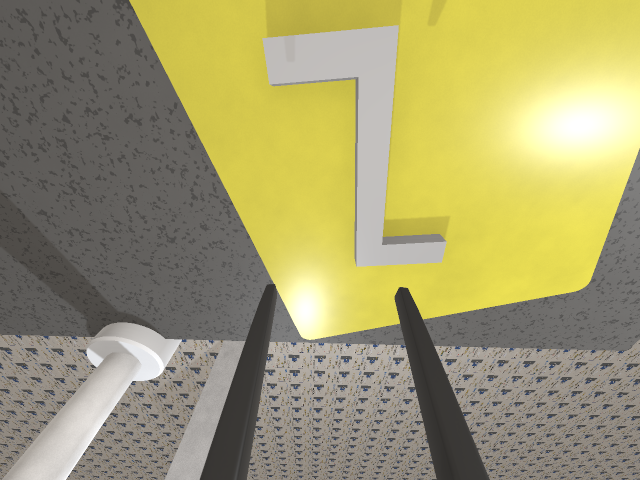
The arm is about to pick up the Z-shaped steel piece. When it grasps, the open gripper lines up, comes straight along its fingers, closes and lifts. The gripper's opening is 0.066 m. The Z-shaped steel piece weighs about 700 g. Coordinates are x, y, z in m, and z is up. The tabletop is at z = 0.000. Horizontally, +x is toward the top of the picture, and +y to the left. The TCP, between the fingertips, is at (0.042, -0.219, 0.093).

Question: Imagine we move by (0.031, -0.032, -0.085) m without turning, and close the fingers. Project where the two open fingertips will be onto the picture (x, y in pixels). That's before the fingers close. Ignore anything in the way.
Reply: (331, 187) and (413, 189)

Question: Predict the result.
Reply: It's held firmly, and lifts cleanly.

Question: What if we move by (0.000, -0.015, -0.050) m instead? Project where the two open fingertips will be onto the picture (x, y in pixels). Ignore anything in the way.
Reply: (308, 242) and (398, 245)

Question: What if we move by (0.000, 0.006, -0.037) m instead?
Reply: (276, 252) and (372, 254)

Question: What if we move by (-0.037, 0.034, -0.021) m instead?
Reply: (238, 308) and (331, 310)
